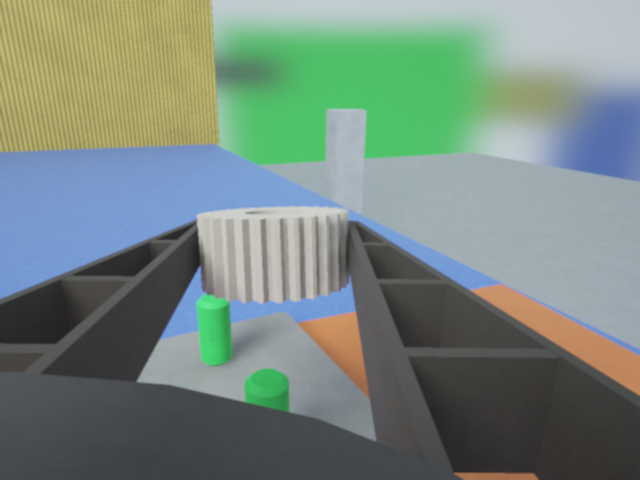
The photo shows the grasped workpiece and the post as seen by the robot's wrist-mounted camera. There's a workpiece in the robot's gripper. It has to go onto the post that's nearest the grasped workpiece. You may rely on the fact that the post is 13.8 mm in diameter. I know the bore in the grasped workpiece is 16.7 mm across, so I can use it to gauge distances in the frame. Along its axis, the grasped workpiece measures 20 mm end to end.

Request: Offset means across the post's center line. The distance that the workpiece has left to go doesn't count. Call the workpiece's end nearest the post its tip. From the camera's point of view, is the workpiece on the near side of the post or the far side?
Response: The far side.
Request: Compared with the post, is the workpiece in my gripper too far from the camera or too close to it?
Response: It's too far from the camera.
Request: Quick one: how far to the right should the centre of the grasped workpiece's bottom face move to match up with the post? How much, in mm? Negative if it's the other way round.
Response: -3.6
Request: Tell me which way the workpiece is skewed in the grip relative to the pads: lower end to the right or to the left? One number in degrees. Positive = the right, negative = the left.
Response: +2
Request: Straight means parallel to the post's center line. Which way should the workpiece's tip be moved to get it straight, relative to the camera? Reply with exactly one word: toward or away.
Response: away
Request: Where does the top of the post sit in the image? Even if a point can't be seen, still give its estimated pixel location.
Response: [266, 377]
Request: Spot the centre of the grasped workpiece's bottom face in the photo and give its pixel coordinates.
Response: [276, 282]
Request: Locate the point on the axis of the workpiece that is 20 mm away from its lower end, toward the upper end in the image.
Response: [274, 213]
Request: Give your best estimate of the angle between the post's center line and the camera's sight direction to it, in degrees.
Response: 54°
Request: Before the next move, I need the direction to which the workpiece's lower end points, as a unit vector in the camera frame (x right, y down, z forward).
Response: [0.02, 0.99, 0.14]
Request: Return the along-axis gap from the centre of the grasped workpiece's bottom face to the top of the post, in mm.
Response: 31.2 mm
